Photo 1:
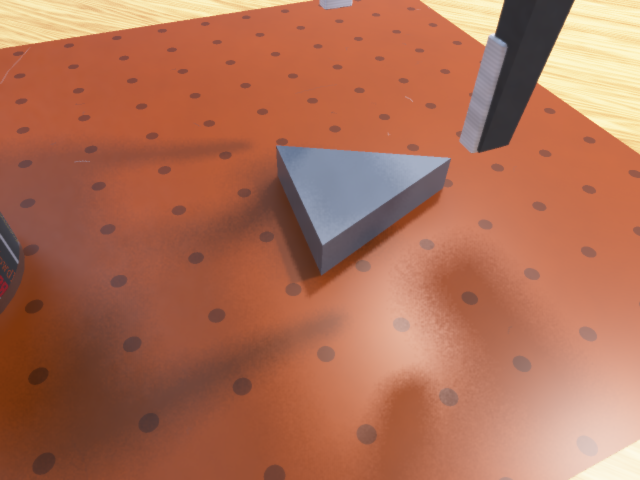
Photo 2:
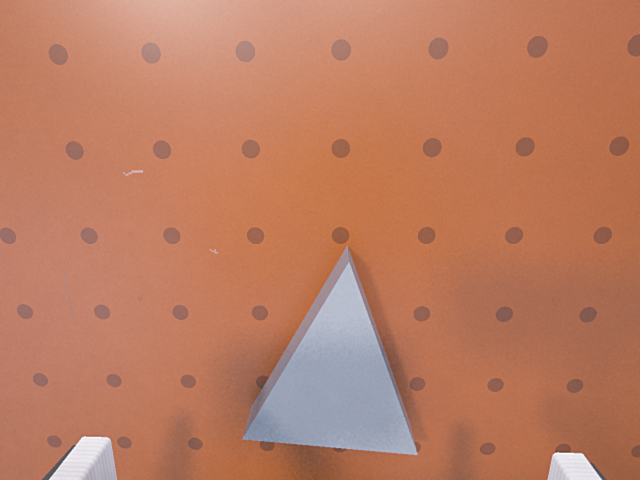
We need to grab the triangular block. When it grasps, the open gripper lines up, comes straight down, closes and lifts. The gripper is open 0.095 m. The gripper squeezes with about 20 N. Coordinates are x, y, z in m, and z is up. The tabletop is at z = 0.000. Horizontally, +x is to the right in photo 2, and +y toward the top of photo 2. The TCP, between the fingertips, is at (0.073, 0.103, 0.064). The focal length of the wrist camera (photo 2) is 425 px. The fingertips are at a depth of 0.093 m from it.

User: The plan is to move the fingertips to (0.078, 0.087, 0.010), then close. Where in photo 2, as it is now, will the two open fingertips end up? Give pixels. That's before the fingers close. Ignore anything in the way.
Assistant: (209, 379) and (480, 387)

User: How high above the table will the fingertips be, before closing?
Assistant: 0.010 m

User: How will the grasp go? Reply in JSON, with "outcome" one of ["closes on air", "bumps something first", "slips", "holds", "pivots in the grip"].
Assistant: {"outcome": "holds"}

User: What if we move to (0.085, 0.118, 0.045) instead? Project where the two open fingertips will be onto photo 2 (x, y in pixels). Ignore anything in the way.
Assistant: (189, 359) and (569, 369)

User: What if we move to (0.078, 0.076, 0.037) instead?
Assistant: (185, 464) and (505, 475)
